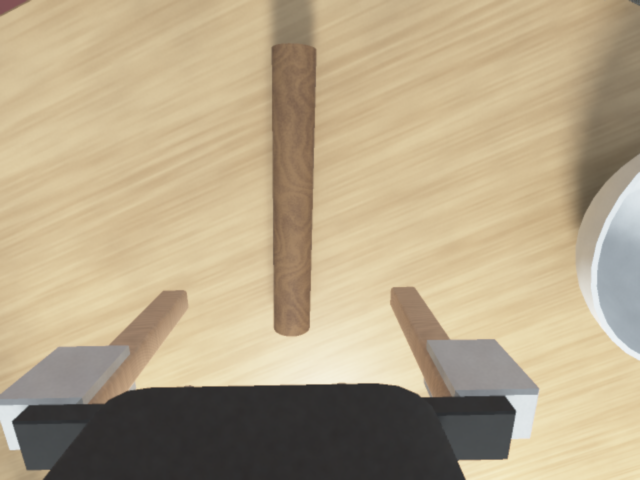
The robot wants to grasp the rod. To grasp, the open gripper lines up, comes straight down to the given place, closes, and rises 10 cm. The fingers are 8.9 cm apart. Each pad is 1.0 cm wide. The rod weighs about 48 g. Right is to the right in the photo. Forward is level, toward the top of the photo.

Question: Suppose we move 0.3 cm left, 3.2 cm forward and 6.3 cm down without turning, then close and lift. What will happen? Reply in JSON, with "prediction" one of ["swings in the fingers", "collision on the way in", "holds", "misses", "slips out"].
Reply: {"prediction": "slips out"}

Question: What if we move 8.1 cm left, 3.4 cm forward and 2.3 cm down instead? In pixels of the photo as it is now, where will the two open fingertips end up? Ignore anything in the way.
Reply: (26, 213) and (214, 211)

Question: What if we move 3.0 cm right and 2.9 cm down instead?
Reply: (264, 273) and (433, 271)

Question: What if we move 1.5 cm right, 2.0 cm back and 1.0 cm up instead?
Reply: (220, 350) and (425, 346)

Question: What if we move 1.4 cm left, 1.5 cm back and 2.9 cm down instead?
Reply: (183, 300) and (350, 298)
